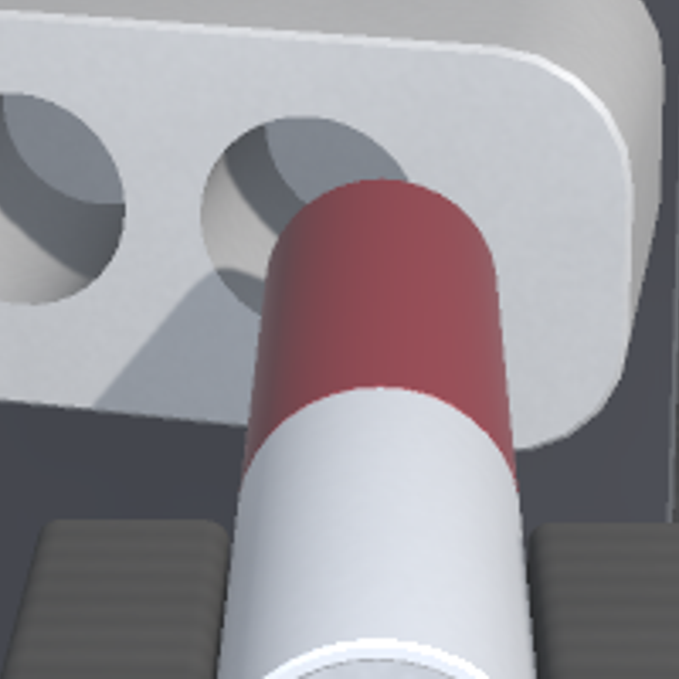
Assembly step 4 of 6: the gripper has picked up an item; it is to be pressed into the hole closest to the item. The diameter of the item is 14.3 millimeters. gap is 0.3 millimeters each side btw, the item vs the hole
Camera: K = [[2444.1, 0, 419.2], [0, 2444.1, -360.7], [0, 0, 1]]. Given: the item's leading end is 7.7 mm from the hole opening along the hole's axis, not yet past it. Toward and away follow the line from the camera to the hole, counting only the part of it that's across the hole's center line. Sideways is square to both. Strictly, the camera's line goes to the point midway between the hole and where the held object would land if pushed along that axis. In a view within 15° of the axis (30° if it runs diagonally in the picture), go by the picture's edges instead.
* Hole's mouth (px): (310, 225)
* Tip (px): (381, 286)
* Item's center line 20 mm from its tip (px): (379, 446)
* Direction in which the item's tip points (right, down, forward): [-0.01, -0.17, 0.99]
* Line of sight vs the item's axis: 24°
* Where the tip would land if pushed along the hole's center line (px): (404, 236)
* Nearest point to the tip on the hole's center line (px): (282, 274)
